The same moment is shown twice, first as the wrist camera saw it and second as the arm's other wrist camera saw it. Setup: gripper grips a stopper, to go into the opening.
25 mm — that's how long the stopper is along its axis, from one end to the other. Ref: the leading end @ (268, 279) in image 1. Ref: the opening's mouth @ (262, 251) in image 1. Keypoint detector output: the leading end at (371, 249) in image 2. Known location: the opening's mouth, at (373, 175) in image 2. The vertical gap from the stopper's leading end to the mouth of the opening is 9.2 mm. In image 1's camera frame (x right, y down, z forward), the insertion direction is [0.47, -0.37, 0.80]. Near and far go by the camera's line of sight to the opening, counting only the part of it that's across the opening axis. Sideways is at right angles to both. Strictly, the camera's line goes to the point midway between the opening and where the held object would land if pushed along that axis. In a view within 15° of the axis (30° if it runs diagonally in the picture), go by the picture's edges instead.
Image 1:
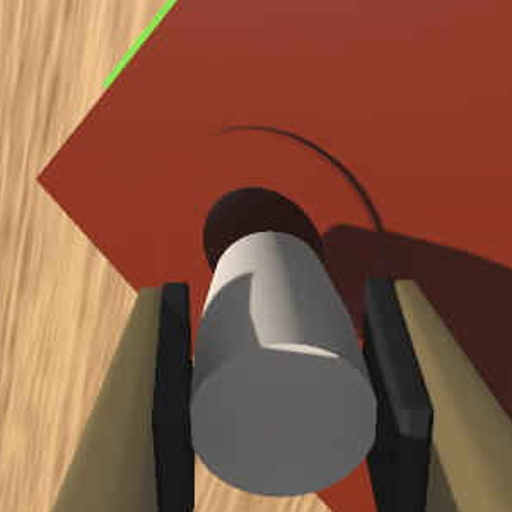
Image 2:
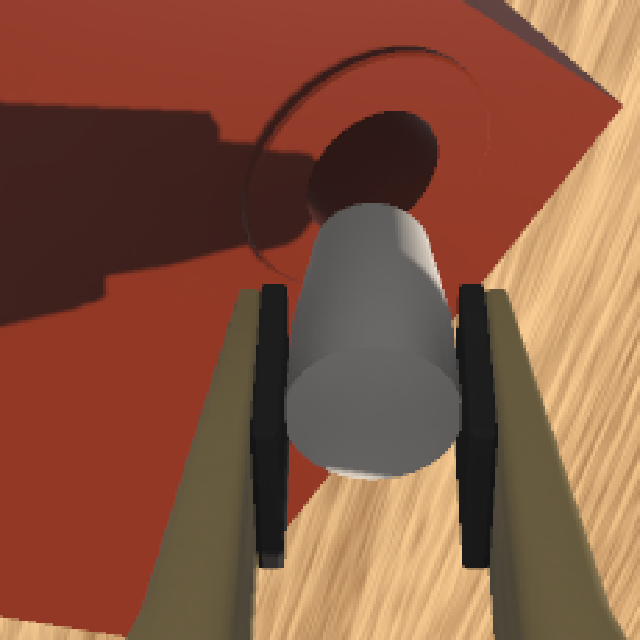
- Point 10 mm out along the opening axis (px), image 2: (419, 227)

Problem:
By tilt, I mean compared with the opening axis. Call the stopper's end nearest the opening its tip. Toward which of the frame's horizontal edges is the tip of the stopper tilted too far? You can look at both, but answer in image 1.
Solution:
Toward the top edge
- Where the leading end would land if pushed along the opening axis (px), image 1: (303, 247)
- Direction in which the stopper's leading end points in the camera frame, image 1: [-0.01, -0.46, 0.89]

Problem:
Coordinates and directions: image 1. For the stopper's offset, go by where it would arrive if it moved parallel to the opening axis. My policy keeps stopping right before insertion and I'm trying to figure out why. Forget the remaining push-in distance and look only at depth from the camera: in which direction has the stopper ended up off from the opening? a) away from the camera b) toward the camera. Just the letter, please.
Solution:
b

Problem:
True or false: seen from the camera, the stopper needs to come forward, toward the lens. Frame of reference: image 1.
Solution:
False
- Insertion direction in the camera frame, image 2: [-0.48, -0.58, 0.66]
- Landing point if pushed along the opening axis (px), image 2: (330, 200)

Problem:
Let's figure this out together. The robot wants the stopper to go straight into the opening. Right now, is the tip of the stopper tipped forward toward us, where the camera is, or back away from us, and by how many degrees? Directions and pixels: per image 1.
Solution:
Back away from us, 17.8 degrees.
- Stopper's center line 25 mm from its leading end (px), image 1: (283, 421)

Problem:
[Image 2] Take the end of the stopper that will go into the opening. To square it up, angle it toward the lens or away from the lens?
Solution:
Toward the lens
